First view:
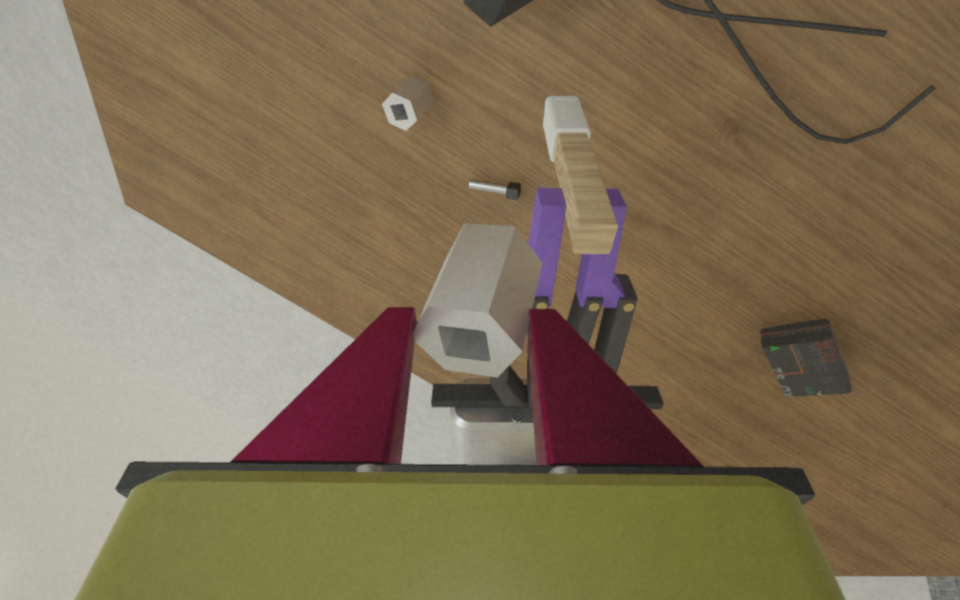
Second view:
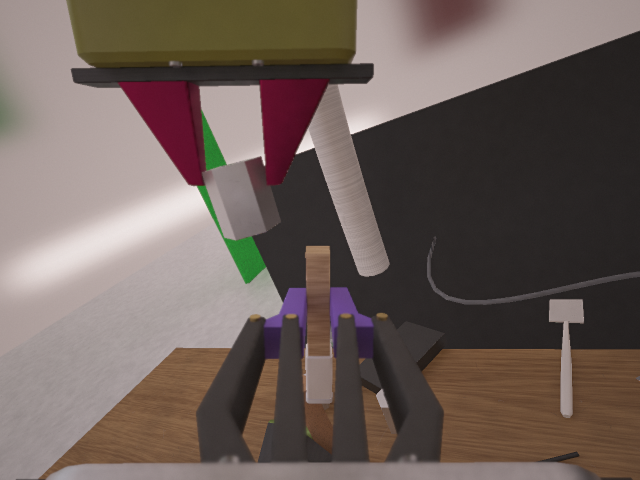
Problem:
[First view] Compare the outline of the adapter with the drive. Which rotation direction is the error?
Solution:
Counterclockwise
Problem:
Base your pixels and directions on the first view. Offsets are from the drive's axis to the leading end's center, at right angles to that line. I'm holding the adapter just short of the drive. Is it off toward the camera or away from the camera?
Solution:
It's off toward the camera.
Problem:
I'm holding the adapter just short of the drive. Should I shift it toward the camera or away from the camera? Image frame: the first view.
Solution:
I should shift it away from the camera.
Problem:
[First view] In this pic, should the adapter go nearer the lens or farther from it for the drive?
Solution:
Farther
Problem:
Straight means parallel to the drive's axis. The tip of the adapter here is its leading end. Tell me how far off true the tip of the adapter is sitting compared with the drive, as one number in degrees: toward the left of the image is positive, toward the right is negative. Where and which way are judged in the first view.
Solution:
-13°
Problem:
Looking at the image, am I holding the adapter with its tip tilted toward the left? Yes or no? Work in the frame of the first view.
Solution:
No
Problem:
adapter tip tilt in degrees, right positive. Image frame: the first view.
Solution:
13
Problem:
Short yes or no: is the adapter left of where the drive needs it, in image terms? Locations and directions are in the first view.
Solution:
Yes
